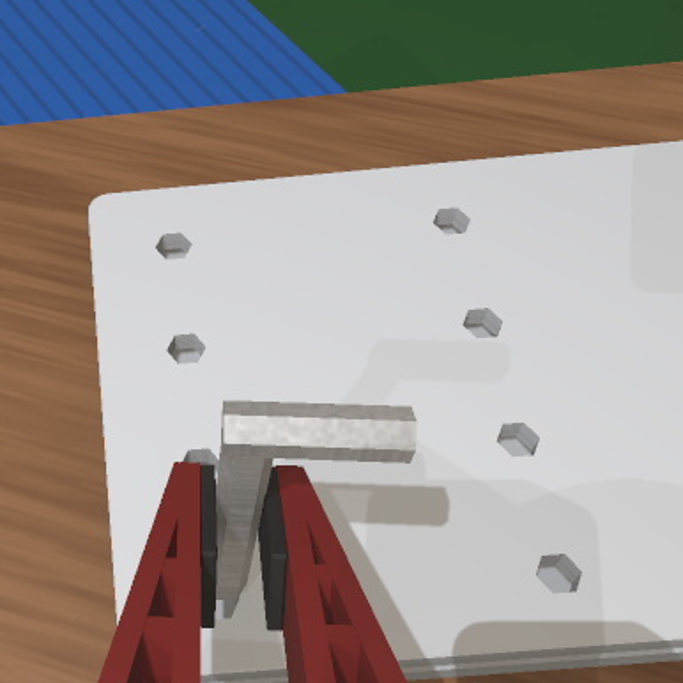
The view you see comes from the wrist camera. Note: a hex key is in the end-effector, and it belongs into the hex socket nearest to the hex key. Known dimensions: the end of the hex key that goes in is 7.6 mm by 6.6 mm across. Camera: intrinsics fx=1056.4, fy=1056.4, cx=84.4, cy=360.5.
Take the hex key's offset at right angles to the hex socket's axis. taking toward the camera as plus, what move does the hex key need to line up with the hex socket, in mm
+2 mm
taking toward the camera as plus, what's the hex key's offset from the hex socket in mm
-2 mm
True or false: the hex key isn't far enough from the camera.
False
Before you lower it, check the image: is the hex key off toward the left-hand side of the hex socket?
No
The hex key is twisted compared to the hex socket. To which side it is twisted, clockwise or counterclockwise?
Clockwise
